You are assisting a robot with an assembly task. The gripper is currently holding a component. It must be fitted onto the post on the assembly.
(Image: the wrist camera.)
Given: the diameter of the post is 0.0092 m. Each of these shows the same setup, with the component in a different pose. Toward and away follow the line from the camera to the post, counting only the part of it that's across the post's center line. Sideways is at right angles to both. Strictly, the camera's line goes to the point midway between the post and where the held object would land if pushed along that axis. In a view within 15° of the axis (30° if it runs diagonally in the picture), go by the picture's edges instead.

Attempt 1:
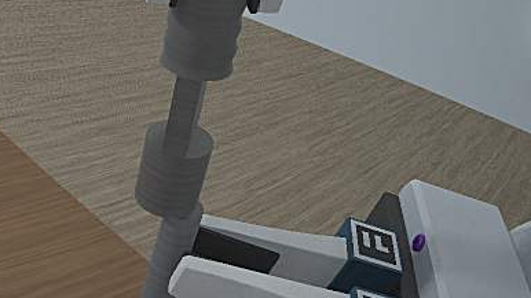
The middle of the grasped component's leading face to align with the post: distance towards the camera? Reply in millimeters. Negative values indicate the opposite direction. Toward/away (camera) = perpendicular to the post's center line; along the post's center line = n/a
1.8
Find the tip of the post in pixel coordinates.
x=184, y=207

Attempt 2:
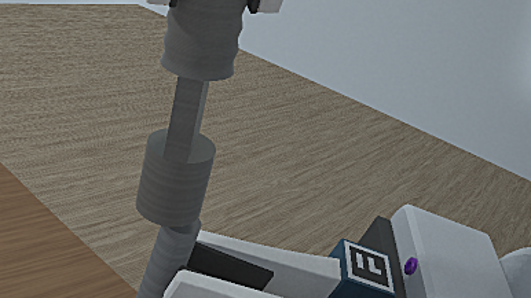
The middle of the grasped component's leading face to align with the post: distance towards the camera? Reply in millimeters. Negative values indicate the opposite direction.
0.2
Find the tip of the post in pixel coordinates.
x=182, y=221

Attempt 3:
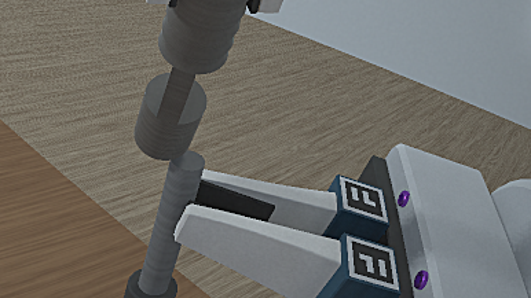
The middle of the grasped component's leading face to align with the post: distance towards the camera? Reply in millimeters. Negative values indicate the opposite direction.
3.1
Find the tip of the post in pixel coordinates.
x=187, y=160

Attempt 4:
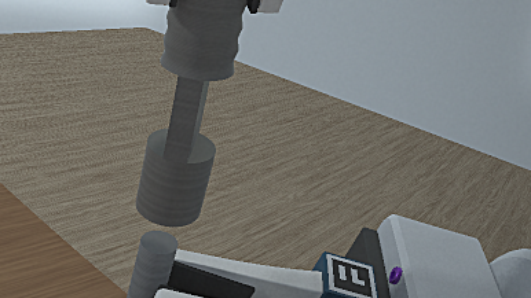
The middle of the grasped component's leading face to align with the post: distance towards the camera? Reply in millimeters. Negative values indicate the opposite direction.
0.0
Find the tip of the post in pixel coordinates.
x=159, y=242

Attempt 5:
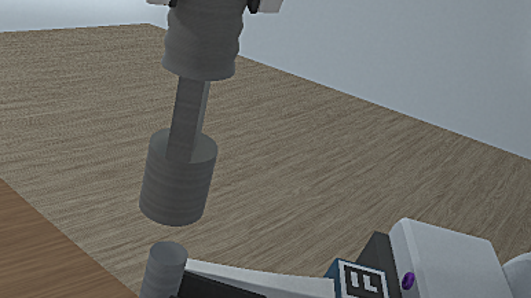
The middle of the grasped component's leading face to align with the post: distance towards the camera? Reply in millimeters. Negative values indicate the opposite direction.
3.7
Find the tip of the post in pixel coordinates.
x=169, y=252

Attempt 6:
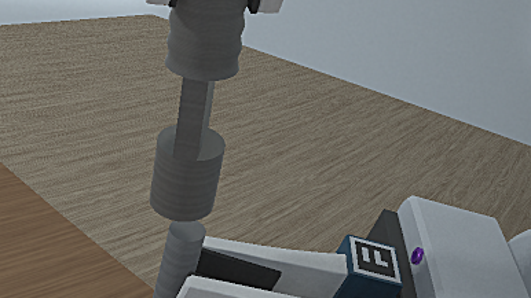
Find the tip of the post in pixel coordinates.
x=187, y=229
